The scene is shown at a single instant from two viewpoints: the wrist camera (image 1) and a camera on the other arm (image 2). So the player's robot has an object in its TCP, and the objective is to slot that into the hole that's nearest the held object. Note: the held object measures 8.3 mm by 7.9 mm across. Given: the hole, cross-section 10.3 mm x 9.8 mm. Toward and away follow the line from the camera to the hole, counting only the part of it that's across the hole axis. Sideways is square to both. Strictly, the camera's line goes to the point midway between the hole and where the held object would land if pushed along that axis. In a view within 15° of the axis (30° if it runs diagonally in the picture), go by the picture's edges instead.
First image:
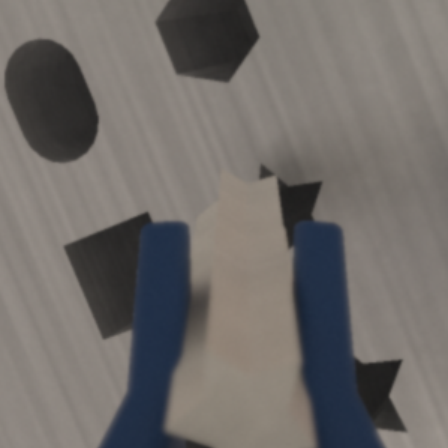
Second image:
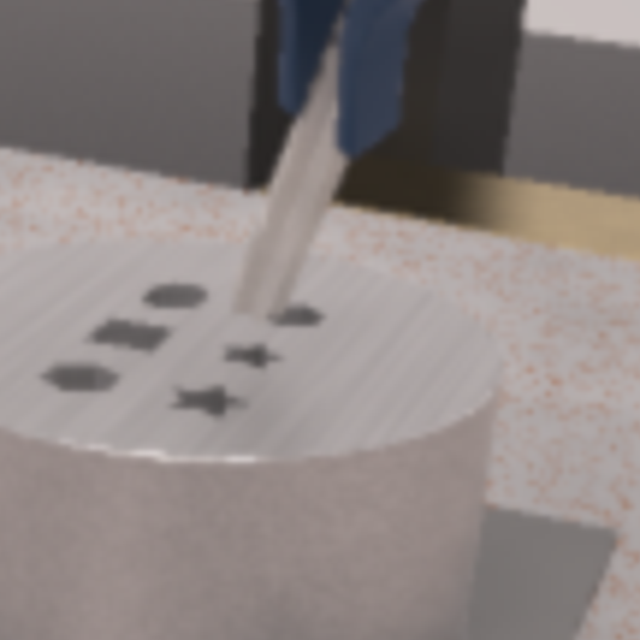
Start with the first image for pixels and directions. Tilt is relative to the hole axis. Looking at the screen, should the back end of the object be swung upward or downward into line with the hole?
upward
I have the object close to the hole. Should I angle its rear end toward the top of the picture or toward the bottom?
Top
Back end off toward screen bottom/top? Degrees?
Toward screen bottom, 10°
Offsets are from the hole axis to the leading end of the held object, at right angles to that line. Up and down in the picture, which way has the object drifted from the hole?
Up
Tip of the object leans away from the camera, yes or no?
Yes
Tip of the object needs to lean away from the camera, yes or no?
No
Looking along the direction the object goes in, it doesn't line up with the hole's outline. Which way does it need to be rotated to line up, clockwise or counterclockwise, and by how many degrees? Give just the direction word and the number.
clockwise 4
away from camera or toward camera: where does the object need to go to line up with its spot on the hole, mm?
toward camera, 1 mm
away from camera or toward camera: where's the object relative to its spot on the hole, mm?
away from camera, 1 mm
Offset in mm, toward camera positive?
-1 mm
